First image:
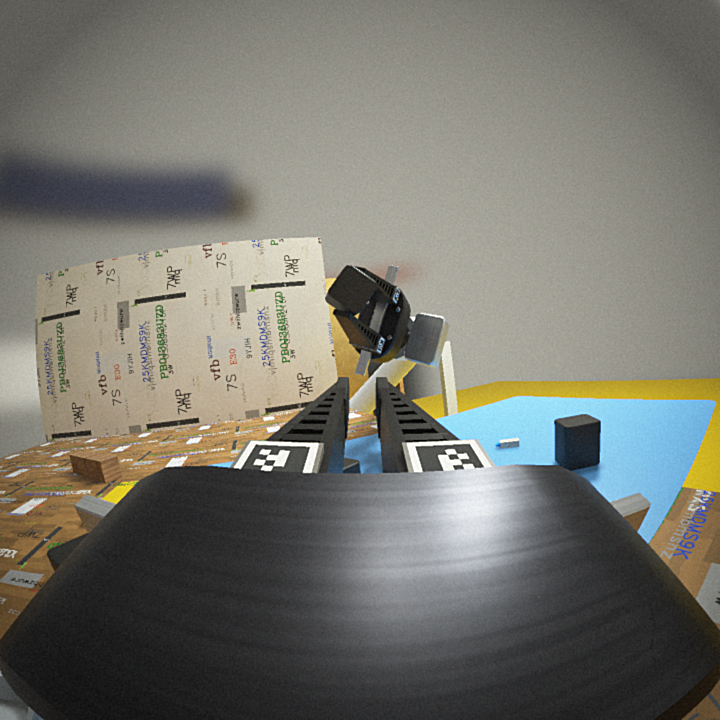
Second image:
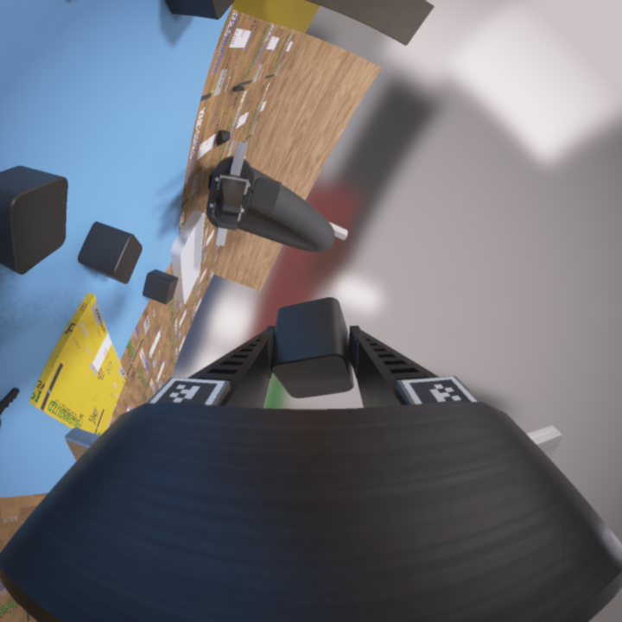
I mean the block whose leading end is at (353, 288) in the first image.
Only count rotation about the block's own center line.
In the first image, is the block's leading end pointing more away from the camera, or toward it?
toward

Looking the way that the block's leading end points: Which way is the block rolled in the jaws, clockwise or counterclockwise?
counterclockwise

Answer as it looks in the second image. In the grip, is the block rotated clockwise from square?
no

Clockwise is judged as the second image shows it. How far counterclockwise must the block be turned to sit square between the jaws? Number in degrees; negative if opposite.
-15.7
